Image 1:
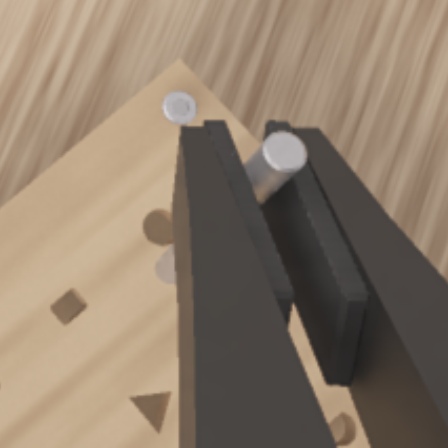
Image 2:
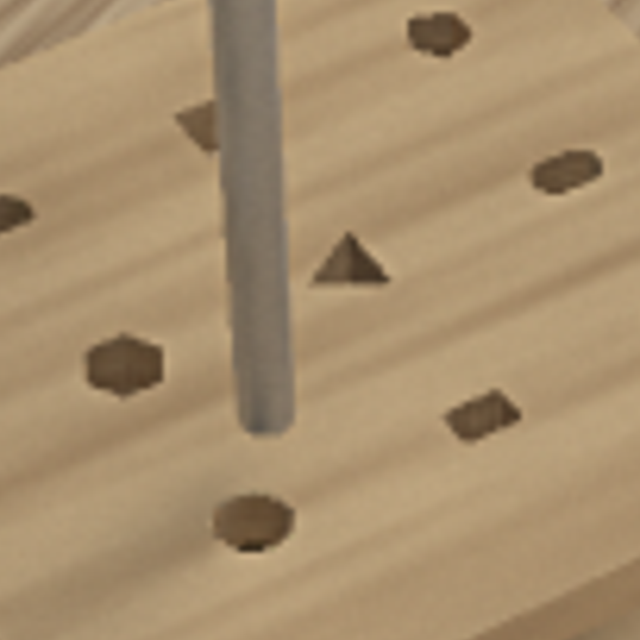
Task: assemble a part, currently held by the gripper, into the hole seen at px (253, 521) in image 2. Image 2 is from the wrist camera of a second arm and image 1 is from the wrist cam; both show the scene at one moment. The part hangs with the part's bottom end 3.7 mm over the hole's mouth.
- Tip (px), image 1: [169, 270]
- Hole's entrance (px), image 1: [161, 227]
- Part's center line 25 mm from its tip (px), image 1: [202, 236]
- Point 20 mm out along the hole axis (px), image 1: [191, 217]
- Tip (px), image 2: [266, 416]
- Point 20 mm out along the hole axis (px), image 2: [239, 302]
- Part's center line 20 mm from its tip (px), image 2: [255, 222]
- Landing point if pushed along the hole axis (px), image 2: [268, 454]
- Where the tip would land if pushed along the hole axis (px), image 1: [163, 271]
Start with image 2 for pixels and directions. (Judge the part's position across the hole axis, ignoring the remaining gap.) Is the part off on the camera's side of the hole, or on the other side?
the other side
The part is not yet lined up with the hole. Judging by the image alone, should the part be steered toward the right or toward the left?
Toward the left
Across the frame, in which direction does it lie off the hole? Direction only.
right
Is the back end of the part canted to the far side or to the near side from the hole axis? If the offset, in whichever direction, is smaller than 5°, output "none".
Near side
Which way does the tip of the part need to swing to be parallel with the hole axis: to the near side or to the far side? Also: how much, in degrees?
8° to the near side
